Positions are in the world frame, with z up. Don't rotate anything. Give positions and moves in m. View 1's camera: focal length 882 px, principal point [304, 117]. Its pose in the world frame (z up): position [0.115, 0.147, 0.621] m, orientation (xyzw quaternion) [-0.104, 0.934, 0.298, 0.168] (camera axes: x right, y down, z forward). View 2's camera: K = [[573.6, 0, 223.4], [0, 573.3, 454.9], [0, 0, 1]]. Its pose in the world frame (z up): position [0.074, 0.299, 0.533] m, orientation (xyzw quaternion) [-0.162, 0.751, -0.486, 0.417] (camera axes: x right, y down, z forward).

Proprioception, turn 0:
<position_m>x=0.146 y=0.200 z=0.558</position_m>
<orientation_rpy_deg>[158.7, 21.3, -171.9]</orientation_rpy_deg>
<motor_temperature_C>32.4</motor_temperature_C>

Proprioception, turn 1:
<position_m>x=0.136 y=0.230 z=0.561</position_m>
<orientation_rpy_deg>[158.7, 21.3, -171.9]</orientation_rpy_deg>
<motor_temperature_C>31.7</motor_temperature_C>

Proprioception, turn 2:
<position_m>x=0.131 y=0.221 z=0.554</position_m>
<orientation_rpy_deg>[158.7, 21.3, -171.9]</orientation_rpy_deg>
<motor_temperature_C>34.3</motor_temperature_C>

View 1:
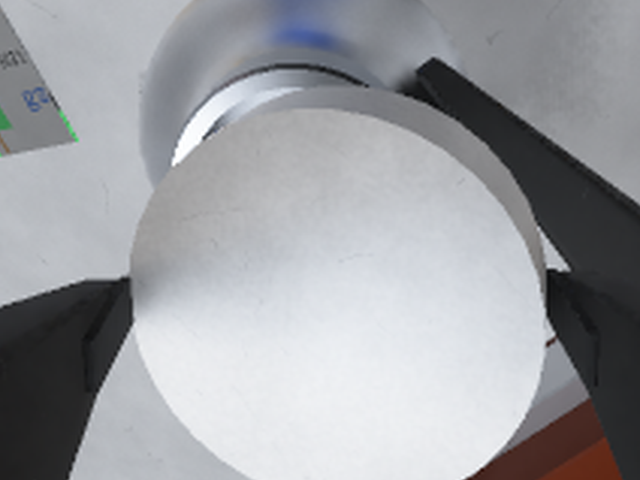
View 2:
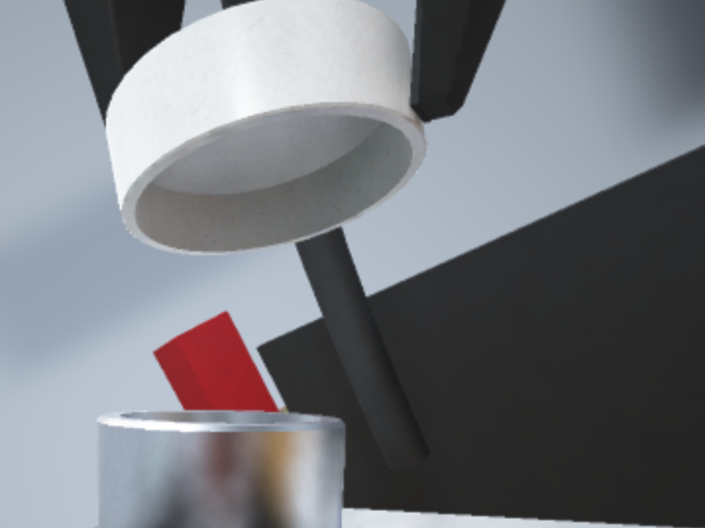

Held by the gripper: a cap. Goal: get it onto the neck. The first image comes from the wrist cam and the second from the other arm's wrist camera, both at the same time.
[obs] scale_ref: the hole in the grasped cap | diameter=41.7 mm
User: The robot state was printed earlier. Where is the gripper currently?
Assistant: x=0.131 y=0.221 z=0.554
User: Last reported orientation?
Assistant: [158.7, 21.3, -171.9]
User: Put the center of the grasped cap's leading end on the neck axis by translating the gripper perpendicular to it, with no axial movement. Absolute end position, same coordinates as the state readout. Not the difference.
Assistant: x=0.139 y=0.222 z=0.557
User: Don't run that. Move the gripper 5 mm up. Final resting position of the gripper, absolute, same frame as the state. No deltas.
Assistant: x=0.131 y=0.221 z=0.559
